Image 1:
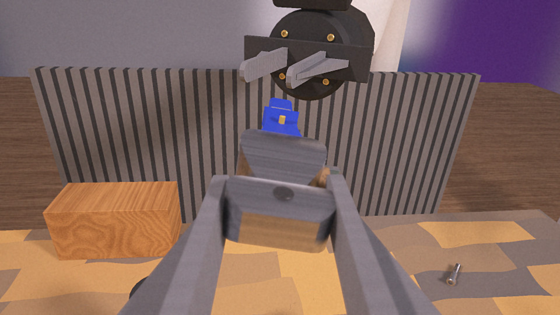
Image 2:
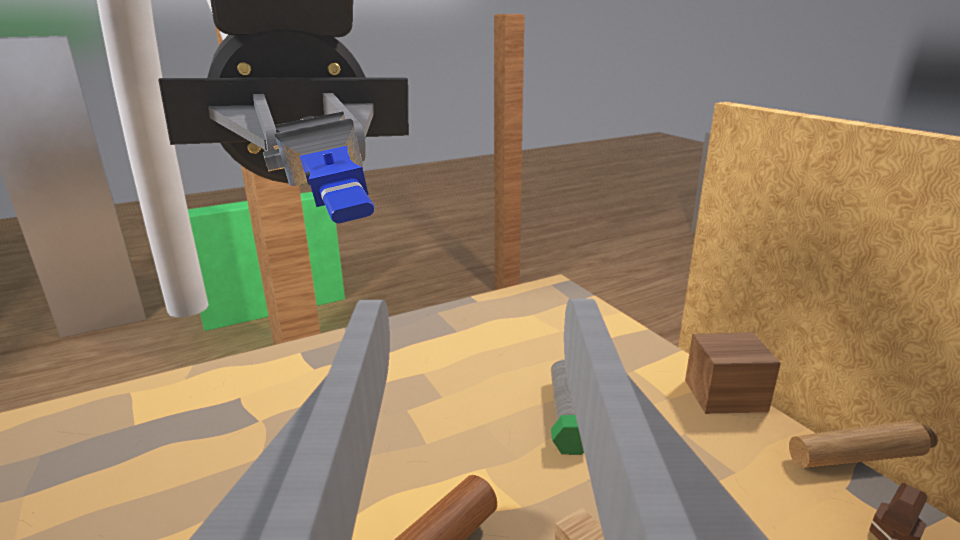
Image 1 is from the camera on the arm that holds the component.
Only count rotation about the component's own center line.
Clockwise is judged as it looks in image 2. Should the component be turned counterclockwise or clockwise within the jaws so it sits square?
clockwise

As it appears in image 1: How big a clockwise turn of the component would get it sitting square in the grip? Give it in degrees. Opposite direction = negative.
-10.0

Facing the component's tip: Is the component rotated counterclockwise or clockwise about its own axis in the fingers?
counterclockwise

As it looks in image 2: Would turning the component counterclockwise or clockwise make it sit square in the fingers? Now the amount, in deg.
10.0° clockwise
